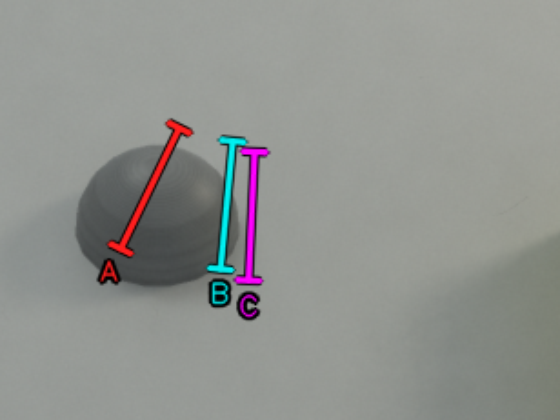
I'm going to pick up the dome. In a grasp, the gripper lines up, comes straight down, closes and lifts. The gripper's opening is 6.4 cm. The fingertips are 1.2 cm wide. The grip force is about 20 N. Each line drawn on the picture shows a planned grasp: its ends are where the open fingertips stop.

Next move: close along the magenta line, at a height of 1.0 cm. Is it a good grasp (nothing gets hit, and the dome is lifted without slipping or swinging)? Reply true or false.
false
